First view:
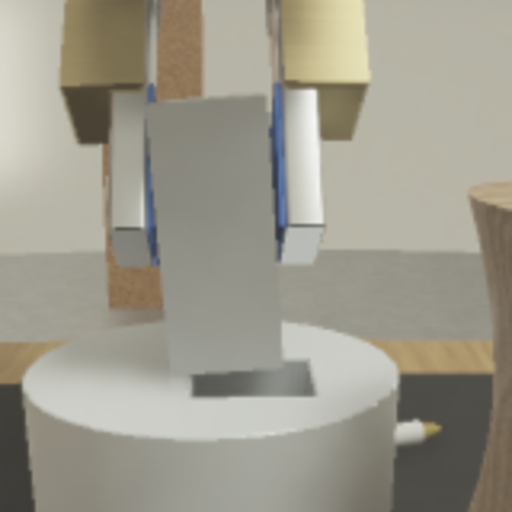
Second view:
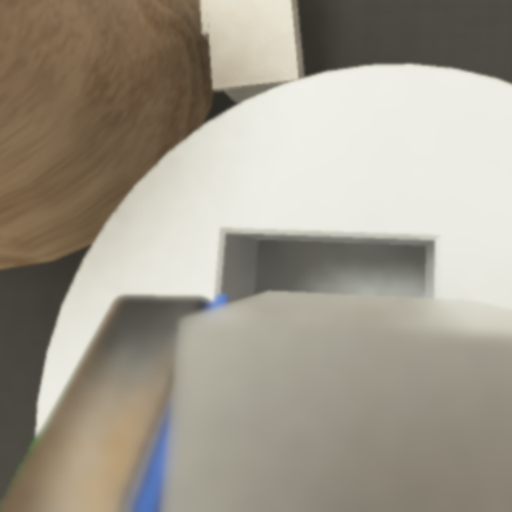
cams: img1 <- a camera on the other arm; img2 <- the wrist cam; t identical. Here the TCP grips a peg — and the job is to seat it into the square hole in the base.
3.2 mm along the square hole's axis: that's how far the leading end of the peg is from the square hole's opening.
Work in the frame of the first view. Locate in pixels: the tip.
(227, 355)

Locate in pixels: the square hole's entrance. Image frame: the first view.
(252, 376)

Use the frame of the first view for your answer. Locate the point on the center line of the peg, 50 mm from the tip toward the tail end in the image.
(210, 134)

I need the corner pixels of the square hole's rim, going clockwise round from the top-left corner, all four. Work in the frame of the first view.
(194, 359), (306, 357), (316, 395), (190, 397)

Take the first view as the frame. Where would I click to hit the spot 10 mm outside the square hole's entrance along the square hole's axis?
(251, 332)

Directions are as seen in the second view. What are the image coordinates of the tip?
(365, 404)

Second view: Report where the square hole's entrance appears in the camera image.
(324, 346)

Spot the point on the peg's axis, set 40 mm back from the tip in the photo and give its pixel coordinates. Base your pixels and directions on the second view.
(386, 495)

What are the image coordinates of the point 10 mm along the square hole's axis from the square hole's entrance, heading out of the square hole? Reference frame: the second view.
(317, 355)

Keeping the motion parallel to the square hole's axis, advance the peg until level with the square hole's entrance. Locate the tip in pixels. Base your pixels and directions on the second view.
(366, 399)

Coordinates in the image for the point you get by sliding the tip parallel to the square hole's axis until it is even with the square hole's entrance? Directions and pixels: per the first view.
(228, 368)

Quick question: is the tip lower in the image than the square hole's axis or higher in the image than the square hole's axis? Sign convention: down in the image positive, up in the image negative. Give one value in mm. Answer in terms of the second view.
6.1

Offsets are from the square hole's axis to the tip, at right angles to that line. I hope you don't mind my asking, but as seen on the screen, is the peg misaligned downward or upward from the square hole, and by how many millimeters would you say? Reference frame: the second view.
Downward, 6.1 mm

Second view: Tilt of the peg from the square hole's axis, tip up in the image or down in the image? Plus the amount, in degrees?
Down, 0.1 degrees

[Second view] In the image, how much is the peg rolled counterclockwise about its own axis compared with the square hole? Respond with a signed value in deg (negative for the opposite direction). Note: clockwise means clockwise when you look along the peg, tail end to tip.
-0.7

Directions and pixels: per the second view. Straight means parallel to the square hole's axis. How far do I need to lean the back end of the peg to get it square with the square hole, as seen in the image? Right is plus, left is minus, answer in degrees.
-3.6°

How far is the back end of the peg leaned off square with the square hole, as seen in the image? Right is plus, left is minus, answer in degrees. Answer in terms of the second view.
3.6°

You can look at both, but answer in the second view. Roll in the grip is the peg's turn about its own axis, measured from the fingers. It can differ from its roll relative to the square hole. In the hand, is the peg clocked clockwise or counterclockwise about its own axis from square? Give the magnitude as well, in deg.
Clockwise, 2.0 degrees
